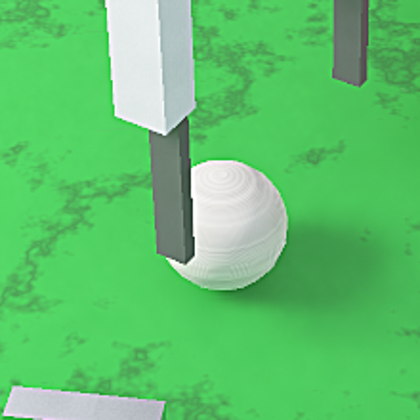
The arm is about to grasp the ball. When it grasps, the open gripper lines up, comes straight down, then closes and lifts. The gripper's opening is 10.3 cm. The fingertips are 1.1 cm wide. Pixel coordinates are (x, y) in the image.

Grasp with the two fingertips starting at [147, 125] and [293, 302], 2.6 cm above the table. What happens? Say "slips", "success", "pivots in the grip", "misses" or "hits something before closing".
success
